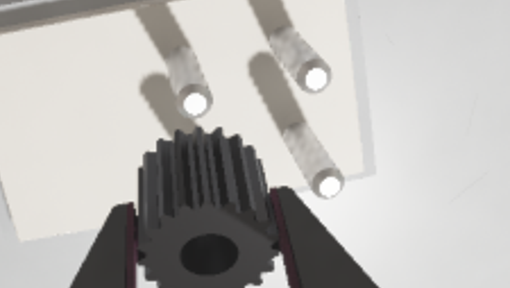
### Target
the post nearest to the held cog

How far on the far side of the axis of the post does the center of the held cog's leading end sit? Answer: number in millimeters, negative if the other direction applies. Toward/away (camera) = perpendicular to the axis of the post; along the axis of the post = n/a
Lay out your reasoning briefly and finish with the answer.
Leading end at (200, 177), post at (195, 104)
Gap along the axis ≈ 40.1 mm
Pushed straight on, it lands at (181, 109)
Its miss has a component of 0.9 px away from the camera
Scale that way ≈ 3.76 px/mm
Offset = 0.9 / 3.76 = 0.2 mm
So: 0.2
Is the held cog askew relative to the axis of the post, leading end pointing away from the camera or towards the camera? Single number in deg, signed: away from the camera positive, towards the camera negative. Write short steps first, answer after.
Leading end at (200, 177)
20 mm back along its center line: (208, 245)
If it were straight, that would be at (213, 225)
The difference has a component of 19.5 px away from the camera
At about 4.8 px/mm, that's 19.5 / 4.8 = 4.1 mm
Its rear end leans asin(4.1 / 20) = 12° that way, so its leading end points towards the camera
So: -12
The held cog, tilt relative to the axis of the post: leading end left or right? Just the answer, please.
right
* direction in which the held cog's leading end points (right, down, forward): [-0.10, -0.42, 0.90]
